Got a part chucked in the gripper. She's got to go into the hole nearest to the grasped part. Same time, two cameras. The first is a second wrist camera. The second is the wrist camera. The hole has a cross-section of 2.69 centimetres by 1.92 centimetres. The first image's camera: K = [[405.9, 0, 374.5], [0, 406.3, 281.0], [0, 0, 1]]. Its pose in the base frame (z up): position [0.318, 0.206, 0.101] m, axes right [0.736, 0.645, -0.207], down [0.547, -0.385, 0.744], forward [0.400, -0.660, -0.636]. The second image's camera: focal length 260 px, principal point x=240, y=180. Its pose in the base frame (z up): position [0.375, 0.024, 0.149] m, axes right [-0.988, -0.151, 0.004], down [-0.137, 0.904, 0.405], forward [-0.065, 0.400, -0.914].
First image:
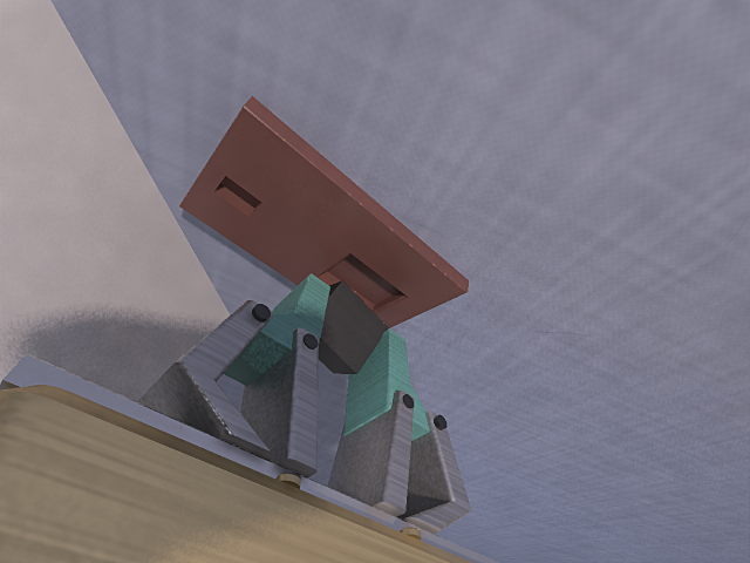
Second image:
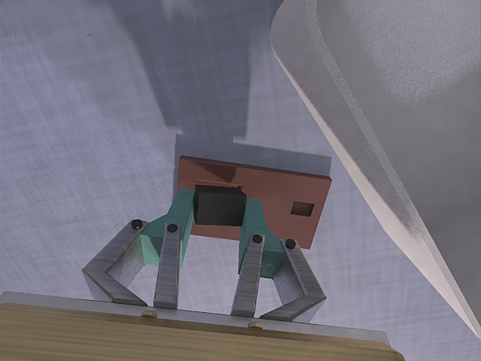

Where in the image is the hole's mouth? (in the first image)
x=362, y=287
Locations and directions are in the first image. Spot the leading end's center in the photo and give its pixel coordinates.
x=354, y=307
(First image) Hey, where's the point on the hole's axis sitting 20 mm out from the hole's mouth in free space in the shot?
x=349, y=330
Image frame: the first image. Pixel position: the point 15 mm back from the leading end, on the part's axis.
x=331, y=338
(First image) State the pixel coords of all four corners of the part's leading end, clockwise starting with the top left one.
x=321, y=288, x=343, y=279, x=388, y=327, x=364, y=331
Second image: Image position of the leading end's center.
x=215, y=200
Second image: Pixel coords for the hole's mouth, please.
x=217, y=197
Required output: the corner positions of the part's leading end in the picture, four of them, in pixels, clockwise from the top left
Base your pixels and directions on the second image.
x=195, y=184, x=237, y=187, x=233, y=215, x=192, y=213
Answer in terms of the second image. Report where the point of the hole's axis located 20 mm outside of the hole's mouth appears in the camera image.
x=214, y=214
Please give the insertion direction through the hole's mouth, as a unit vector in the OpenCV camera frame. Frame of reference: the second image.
[0.00, -0.41, 0.91]
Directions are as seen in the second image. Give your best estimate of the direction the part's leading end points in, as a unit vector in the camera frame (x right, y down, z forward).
[-0.25, -0.16, 0.95]
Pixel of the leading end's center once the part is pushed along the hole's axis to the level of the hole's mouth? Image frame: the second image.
x=216, y=193
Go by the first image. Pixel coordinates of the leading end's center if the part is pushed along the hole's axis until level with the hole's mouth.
x=359, y=290
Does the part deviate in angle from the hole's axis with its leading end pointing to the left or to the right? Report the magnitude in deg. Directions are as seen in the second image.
left, 12 deg
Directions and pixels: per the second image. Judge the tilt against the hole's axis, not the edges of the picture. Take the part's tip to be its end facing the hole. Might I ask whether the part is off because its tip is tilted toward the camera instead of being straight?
No
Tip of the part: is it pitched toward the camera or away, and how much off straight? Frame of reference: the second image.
Away, 17°
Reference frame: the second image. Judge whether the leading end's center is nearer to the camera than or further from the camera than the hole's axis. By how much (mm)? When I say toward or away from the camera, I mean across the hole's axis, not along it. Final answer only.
nearer, 2.5 mm
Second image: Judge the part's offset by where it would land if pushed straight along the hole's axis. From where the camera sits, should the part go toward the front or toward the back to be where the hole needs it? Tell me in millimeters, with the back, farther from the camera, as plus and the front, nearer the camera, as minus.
+2.5 mm
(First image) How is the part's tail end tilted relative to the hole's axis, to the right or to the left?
left
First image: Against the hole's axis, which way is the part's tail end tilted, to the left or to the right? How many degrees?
left, 18 deg
